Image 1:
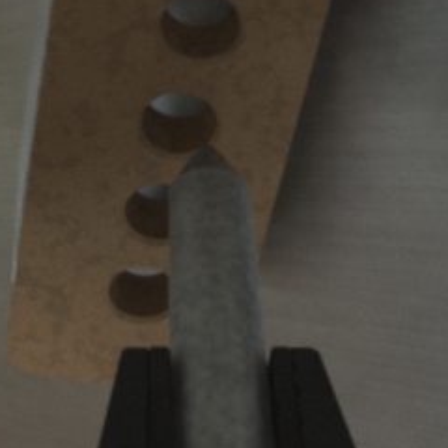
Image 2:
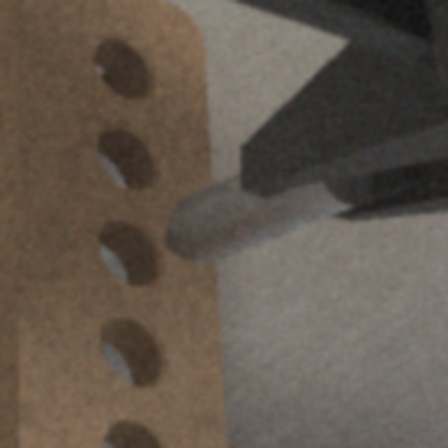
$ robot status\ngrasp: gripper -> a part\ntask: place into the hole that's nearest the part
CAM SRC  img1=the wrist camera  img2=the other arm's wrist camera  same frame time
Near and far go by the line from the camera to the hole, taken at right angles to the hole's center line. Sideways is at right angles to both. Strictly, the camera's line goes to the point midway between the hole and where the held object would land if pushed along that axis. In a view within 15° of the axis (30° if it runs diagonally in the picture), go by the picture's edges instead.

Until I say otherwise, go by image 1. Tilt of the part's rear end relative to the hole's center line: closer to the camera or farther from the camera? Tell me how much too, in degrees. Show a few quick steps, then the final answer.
If it were straight, the part would be seen about 43° from end-on
It's seen about 53° from end-on
Its rear end leans 53 - 43 = 10° farther from the camera, so its tip points closer to the camera
So: 10° farther
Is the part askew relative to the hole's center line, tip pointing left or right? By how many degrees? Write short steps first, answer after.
Tip at (207, 150)
30 mm back along its center line: (220, 424)
If it were straight, that would be at (212, 392)
The difference has a component of 9.4 px right
At about 10.7 px/mm, that's 9.4 / 10.7 = 0.9 mm
Its rear end leans asin(0.9 / 30) = 2° that way, so its tip points left
So: 2° left
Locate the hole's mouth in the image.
(179, 126)
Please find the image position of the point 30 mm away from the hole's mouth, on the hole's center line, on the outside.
(173, 348)
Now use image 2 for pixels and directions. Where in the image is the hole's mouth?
(131, 251)
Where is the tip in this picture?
(169, 242)
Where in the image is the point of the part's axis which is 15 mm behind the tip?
(243, 211)
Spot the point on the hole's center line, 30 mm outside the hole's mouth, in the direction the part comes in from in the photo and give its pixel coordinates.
(269, 149)
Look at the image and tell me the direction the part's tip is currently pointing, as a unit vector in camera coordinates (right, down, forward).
[-0.61, 0.26, 0.75]
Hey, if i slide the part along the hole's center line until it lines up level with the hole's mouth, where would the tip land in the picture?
(152, 255)
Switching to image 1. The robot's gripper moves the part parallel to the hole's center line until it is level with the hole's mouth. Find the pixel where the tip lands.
(206, 127)
